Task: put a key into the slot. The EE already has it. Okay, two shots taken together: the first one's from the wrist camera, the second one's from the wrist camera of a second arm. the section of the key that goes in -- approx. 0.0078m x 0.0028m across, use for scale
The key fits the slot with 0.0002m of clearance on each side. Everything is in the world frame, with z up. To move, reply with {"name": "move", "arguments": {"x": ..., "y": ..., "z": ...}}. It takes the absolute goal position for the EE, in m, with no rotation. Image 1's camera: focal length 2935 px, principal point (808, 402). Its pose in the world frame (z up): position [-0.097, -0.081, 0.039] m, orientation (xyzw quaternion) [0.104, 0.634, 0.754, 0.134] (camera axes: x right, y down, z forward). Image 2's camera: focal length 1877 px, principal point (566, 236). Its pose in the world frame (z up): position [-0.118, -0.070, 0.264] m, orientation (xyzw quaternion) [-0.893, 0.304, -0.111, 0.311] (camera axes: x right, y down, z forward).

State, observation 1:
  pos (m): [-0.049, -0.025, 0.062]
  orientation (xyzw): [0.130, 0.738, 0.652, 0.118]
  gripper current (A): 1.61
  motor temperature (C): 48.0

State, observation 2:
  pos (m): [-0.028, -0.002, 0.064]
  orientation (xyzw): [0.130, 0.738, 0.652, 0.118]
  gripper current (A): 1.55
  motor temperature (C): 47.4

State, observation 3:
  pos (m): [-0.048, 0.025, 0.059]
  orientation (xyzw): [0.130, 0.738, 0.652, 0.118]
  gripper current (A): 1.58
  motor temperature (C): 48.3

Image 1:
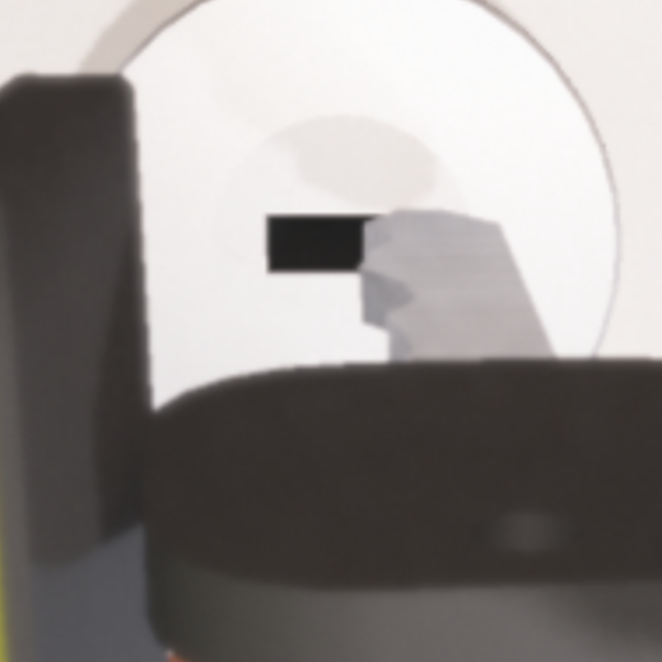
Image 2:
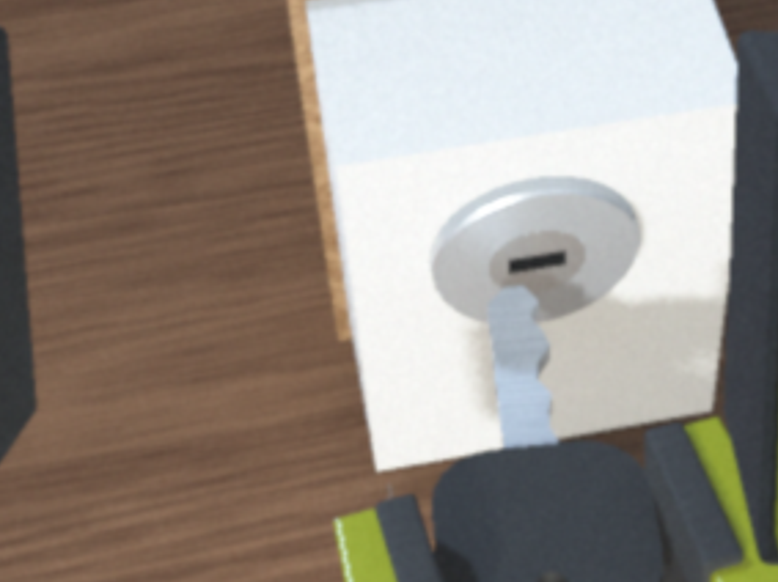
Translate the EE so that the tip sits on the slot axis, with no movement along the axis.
{"name": "move", "arguments": {"x": -0.044, "y": 0.023, "z": 0.060}}

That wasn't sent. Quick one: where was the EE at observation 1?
[-0.049, -0.025, 0.062]
